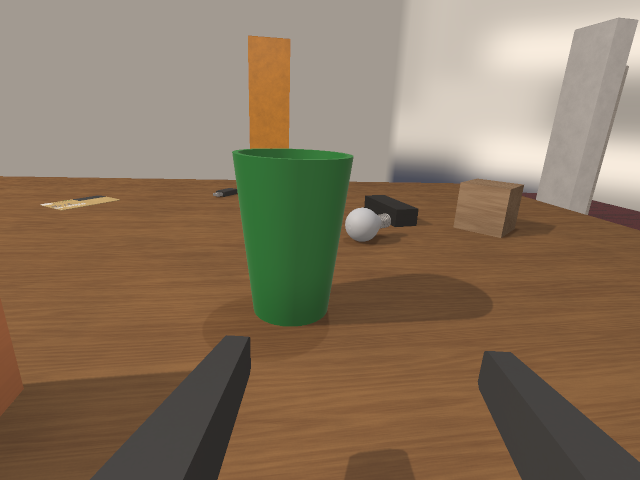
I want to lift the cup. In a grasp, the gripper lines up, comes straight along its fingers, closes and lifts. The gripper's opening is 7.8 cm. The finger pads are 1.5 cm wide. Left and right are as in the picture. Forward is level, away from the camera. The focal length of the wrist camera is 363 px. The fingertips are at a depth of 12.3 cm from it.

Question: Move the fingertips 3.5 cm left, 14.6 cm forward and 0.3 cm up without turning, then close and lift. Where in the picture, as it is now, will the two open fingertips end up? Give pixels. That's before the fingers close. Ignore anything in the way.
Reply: [239, 225] and [347, 230]

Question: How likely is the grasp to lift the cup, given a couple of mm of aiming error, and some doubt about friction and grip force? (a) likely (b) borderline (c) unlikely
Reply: a
